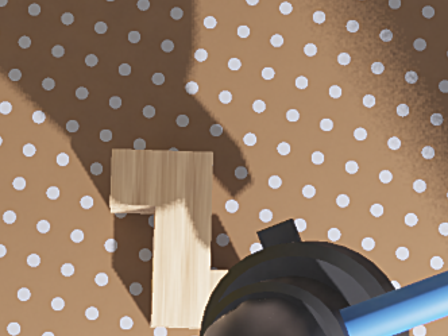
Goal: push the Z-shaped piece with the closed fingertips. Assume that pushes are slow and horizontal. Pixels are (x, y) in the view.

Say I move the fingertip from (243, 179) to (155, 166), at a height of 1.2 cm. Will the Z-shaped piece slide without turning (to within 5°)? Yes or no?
No
